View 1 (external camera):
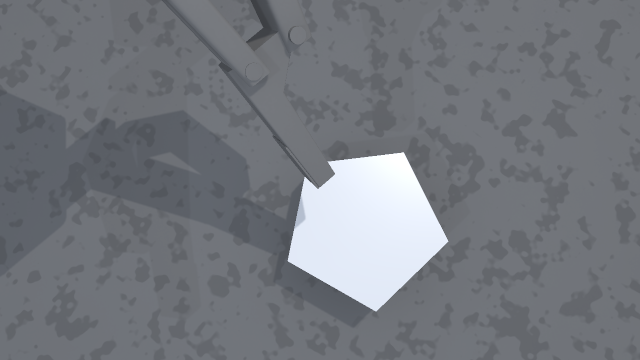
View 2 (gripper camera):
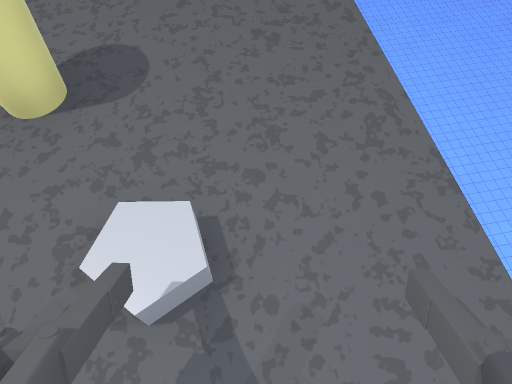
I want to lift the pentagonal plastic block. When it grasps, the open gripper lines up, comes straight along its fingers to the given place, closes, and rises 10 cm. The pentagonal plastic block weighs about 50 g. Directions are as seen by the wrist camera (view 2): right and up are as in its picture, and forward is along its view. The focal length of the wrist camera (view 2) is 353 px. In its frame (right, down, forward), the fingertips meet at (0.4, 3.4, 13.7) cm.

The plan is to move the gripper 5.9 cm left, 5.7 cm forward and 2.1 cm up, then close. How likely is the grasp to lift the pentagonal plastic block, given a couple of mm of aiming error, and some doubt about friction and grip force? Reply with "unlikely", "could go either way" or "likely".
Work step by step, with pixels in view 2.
Open fingertips: (61, 213) and (254, 216)
Their height above the table: 1.3 cm
Way in: clear.
The fingers overlap it by 2.3 cm from their tips.
Width at the pads: 5.1 cm
Once gripped, the pads press on it about 25° from head-on.
Weight: about 50 g
Center of mass: (152, 255)
The pads can hold that.
Answer: likely

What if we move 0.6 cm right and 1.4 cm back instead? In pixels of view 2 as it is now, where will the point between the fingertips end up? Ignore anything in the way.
(287, 289)

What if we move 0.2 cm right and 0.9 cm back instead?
(274, 286)

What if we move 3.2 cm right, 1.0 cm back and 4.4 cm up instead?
(355, 164)
